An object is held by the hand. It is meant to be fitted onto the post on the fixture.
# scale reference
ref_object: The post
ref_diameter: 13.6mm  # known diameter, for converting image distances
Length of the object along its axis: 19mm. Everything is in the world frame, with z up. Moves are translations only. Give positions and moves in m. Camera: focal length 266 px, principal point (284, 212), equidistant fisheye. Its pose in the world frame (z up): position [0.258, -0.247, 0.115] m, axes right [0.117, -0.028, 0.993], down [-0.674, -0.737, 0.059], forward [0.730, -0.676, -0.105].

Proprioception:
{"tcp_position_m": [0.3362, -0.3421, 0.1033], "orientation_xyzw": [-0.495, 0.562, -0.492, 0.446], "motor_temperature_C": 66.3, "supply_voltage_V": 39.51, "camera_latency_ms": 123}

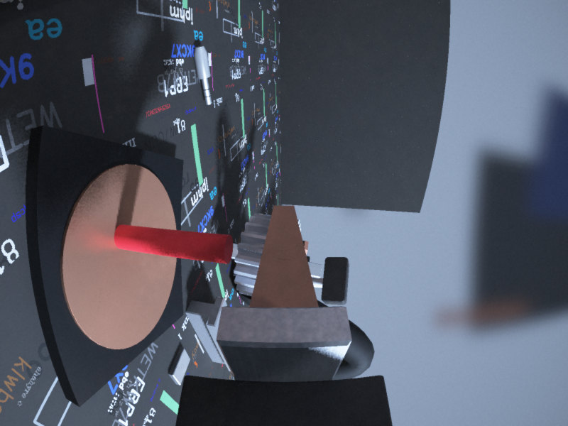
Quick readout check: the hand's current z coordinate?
0.1033 m
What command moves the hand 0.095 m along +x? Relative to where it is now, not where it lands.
[0.0950, 0.0000, 0.0000]
